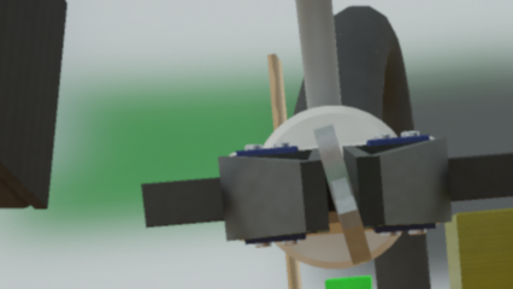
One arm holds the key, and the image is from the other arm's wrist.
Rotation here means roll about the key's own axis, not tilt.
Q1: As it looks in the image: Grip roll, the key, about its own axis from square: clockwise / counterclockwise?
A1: Counterclockwise
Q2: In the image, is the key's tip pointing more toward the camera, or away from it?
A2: Toward
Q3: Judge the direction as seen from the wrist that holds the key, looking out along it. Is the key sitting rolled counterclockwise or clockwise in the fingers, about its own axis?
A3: Clockwise
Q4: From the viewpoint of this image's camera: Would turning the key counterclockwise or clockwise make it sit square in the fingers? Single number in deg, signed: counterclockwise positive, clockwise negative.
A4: -12
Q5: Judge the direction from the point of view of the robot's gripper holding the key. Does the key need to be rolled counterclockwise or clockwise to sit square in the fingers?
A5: Counterclockwise
